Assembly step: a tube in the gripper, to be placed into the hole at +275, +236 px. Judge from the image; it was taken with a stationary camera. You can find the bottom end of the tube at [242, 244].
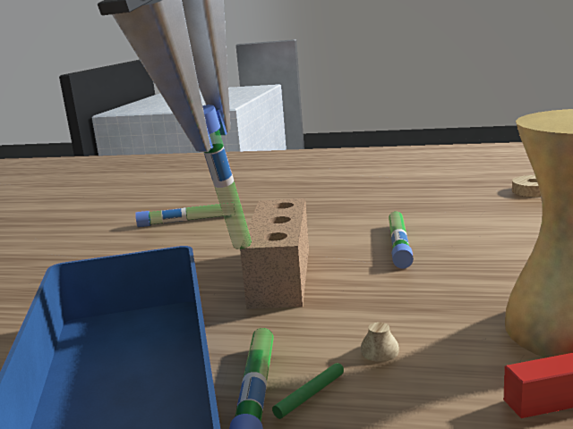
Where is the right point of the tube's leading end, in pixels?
[250, 242]
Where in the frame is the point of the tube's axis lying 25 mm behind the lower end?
[232, 213]
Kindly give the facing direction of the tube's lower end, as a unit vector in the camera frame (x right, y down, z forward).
[0.21, 0.83, 0.52]
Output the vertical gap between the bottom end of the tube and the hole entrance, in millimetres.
2
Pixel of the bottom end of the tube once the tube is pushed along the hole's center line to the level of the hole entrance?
[242, 246]
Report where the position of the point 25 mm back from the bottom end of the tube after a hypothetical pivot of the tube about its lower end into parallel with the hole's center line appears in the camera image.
[238, 208]
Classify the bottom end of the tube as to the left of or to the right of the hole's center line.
Left
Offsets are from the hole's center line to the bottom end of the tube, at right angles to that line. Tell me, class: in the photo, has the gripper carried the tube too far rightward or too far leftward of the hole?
It has carried it too far leftward.
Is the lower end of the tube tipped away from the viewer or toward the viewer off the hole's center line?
Away
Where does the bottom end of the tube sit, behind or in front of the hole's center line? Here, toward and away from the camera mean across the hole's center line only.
In front
